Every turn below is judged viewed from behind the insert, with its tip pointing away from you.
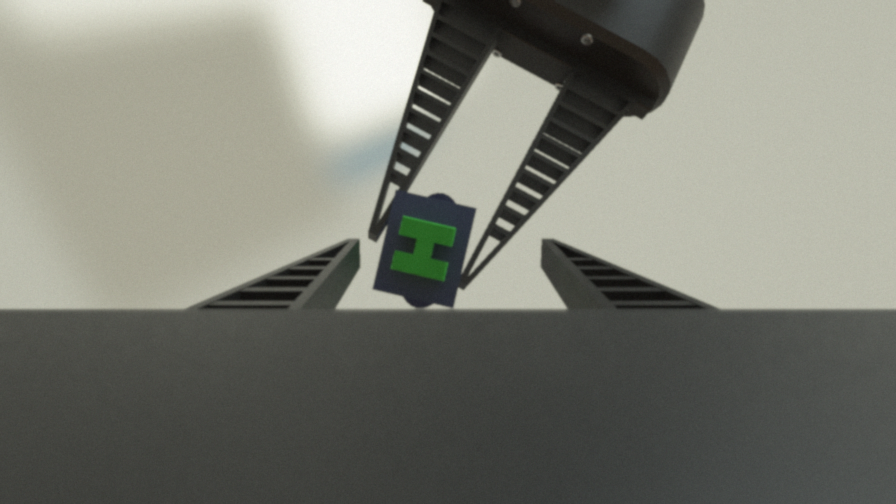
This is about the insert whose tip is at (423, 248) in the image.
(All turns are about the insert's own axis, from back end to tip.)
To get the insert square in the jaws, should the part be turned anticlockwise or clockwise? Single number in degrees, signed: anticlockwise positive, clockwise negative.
15
